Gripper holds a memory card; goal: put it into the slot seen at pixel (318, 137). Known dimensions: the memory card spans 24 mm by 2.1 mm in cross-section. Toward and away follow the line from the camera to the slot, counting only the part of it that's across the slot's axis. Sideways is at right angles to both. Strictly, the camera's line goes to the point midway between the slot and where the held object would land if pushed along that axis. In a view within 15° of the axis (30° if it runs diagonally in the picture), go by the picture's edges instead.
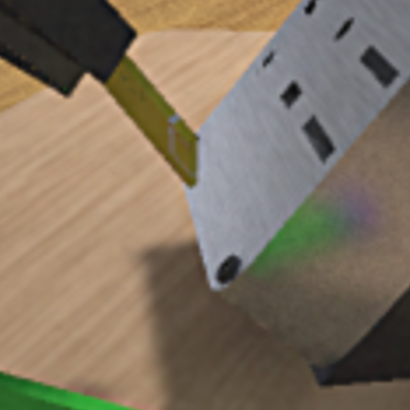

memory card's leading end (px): (194, 165)
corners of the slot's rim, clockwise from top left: (313, 113), (336, 148), (323, 164), (301, 128)
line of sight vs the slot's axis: 73°
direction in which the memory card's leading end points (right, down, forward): [0.63, 0.77, -0.10]
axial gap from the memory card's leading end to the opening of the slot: 16 mm
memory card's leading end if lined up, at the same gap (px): (256, 86)
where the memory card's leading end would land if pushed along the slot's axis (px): (255, 213)

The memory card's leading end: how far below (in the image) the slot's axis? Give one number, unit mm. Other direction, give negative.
+18

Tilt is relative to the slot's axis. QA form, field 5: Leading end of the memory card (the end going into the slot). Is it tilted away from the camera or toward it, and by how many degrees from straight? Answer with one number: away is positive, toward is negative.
-30°

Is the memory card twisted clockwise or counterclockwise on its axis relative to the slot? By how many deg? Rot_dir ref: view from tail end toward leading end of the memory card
23° counterclockwise

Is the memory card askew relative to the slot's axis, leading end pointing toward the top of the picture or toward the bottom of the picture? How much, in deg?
10° down

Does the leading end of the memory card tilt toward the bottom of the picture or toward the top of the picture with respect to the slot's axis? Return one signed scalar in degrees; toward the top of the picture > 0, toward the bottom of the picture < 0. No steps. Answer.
-10

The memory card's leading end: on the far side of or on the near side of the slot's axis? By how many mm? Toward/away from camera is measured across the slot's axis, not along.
Unclear from this view: probably between 1 mm to the near side and 9 mm to the far side. I'd look again from closer, or from another side.
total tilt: 32°
